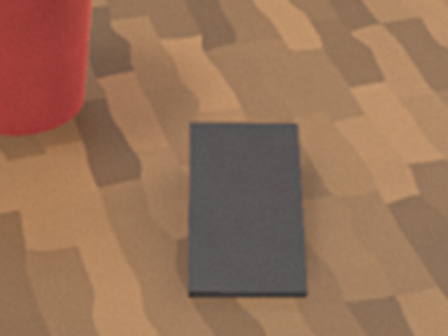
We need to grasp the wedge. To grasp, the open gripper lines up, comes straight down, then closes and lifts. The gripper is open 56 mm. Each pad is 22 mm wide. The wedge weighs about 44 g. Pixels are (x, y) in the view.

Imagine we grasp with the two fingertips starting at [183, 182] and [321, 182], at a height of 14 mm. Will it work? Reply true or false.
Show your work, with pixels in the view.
Way in: clear.
The fingers overlap it by 3 mm from their tips.
Width at the pads: 45 mm
Once gripped, the pads press on it head-on.
Weight: about 44 g
Center of mass: [244, 195], 4 mm horizontally from the middle of where it's gripped
The pads can hold that.
Answer: true
